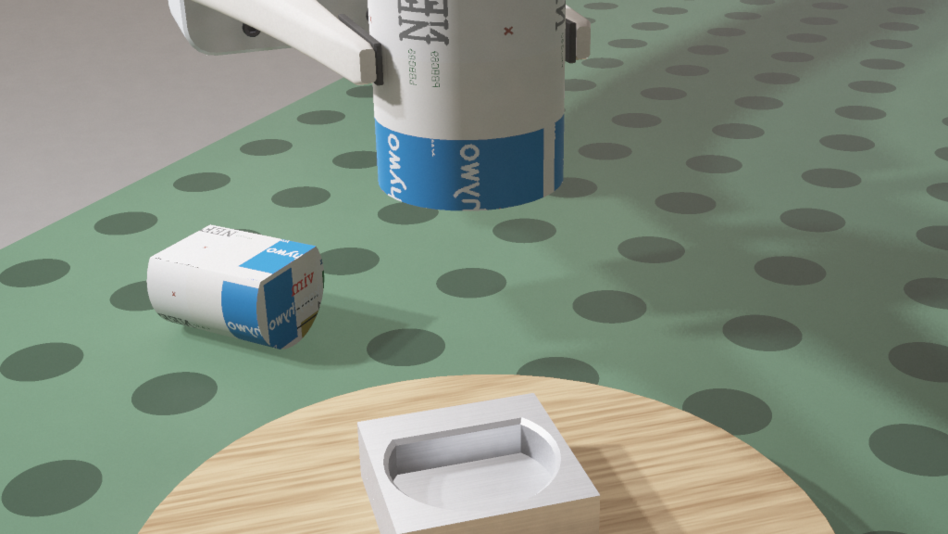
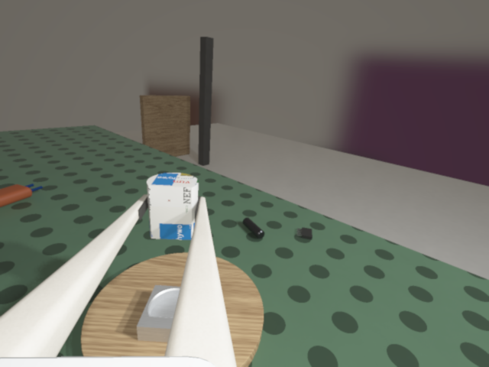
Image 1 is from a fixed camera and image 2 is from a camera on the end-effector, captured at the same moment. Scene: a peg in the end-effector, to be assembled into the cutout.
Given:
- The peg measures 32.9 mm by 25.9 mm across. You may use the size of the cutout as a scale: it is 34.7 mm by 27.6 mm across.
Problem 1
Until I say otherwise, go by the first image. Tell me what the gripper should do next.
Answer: Twist the peg 4 degrees clockwise, as seen from its tail end. Move the peg 1 mm to the left and 7 mm further from the camera. Then slide it straight in.
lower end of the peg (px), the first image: [470, 176]
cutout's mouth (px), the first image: [472, 456]
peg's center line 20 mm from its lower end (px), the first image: [468, 66]
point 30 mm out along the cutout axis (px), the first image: [468, 327]
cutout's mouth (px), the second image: [172, 305]
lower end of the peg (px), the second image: [174, 231]
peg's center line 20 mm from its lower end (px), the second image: [173, 206]
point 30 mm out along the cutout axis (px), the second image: [171, 275]
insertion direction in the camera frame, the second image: [-0.08, 0.93, 0.37]
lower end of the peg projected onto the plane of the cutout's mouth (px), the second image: [175, 299]
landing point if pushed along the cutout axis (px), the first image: [477, 475]
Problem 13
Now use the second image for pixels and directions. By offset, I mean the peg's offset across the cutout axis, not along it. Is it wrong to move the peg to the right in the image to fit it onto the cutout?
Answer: Yes
